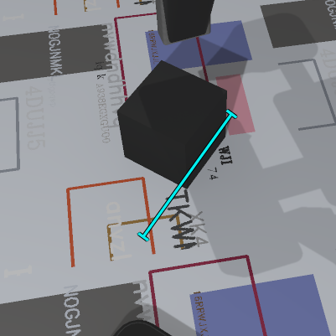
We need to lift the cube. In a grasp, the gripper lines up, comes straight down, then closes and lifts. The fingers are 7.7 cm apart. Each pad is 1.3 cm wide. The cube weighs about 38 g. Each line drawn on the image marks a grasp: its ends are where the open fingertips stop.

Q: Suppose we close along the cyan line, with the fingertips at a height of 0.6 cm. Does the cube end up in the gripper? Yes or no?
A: Yes
